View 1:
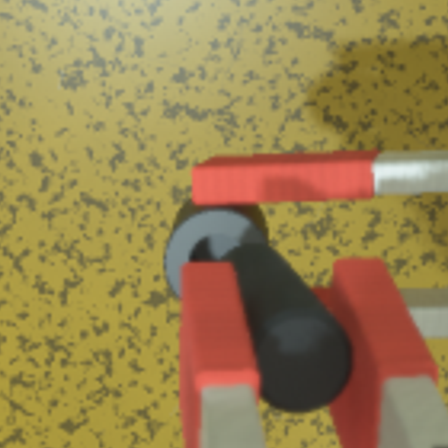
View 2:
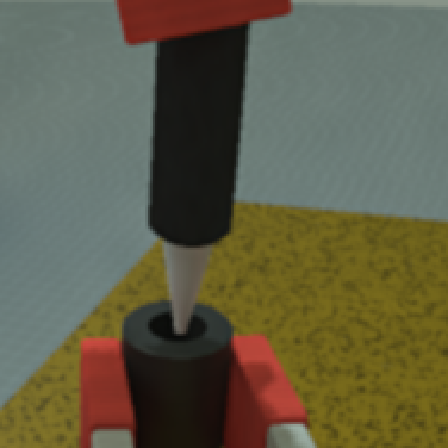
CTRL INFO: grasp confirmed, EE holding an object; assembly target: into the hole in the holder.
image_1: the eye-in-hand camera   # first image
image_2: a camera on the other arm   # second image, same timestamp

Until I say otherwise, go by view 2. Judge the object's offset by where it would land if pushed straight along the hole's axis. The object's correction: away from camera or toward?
Away from the camera.
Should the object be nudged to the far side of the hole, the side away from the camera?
Yes
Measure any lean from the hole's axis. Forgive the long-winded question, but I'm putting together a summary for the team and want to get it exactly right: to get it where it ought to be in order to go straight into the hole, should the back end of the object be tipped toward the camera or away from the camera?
Away
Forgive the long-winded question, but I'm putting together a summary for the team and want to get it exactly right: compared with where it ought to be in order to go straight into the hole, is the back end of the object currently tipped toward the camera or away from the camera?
Toward
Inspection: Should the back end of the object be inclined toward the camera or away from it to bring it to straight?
The back end should be inclined 5° away from the camera.
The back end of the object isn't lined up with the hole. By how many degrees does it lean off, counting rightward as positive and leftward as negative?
+2°
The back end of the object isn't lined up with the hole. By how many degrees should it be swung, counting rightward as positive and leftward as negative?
-2°
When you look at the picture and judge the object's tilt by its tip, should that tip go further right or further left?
The tip should go further right.
